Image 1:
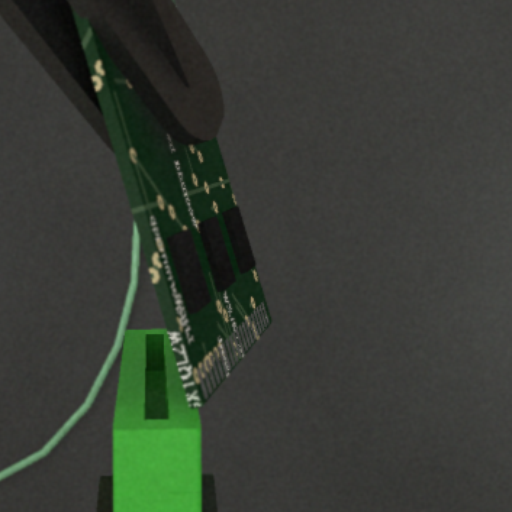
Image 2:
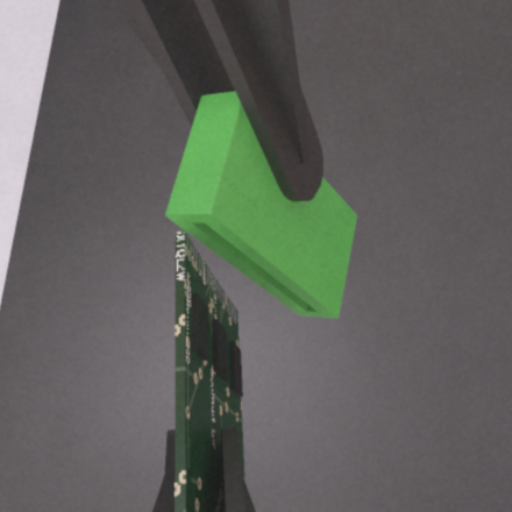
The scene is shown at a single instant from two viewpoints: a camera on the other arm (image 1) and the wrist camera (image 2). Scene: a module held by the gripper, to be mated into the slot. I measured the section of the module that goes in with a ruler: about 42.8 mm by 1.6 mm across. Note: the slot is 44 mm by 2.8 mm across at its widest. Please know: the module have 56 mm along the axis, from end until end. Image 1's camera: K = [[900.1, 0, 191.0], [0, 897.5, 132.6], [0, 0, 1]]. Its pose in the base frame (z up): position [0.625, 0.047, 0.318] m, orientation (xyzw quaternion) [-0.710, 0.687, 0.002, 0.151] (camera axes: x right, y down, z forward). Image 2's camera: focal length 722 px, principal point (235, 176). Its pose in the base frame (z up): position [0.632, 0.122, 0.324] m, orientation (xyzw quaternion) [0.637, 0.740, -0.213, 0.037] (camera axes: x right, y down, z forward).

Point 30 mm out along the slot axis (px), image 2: (223, 434)
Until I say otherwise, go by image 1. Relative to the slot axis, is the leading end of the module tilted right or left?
Right
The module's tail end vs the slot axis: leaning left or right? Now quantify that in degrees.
Left, 16.3°
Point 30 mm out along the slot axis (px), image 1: (154, 152)
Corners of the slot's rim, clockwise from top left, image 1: (146, 334), (163, 333), (169, 419), (144, 419)
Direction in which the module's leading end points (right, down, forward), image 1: [0.29, 0.96, -0.06]
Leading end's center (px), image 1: (238, 359)
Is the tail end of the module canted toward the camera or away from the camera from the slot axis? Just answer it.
Away
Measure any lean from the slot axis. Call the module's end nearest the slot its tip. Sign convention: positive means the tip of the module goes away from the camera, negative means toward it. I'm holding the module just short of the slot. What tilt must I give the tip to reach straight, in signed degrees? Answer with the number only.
3.3
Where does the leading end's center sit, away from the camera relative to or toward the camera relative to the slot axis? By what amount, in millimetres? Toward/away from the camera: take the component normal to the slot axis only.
Away, 0.3 mm
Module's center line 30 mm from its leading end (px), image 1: (176, 152)
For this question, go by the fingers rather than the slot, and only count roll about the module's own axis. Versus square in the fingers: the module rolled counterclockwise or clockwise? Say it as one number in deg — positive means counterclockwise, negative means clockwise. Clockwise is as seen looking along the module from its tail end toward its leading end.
14.7
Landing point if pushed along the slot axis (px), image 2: (212, 270)
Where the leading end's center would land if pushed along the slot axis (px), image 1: (238, 368)
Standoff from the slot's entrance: 1.2 mm
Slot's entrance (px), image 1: (155, 369)
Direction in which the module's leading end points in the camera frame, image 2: [-0.04, -0.86, 0.50]
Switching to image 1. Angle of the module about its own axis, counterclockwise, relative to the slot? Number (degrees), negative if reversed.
-18.7
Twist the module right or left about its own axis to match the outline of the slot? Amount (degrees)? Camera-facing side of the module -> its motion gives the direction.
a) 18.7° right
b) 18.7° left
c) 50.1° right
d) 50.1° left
a
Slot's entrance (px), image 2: (261, 272)
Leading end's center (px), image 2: (210, 275)
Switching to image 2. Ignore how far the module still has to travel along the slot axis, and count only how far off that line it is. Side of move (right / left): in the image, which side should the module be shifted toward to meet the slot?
Right
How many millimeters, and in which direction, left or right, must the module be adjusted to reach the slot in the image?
9.4 mm, right
